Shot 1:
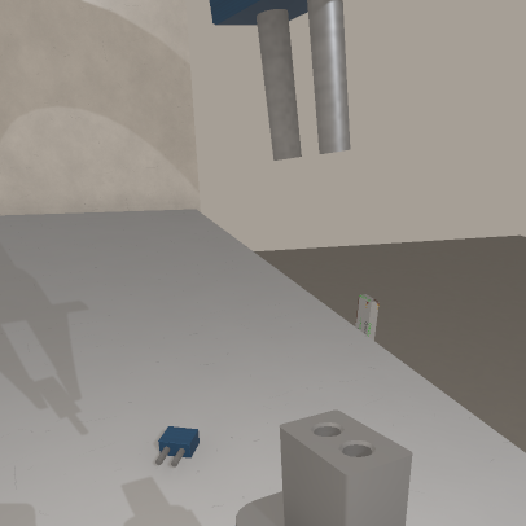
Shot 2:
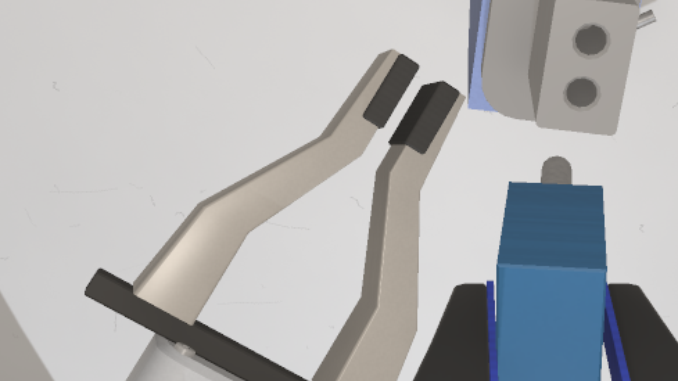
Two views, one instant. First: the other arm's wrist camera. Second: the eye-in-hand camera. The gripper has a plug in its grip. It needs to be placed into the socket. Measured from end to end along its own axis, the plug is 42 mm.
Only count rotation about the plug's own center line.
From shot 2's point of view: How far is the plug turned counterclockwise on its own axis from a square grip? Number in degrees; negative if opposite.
0
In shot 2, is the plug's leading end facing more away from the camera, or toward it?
away
